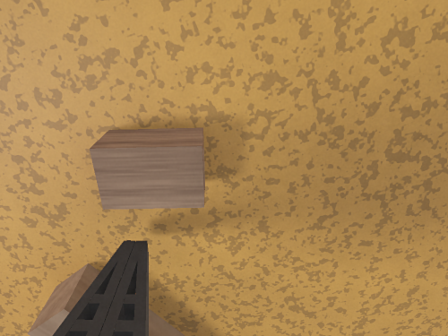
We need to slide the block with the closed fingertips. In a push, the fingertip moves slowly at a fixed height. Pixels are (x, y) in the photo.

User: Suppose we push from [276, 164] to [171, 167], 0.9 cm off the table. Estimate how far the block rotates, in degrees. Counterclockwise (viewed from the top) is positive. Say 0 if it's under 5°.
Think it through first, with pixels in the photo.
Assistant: In the photo, it goes mostly left.
The center of mass is at [154, 167].
The push's line passes through the center of mass.
Pushing left, through the center of mass, slides it with almost no turn.
Answer: 0
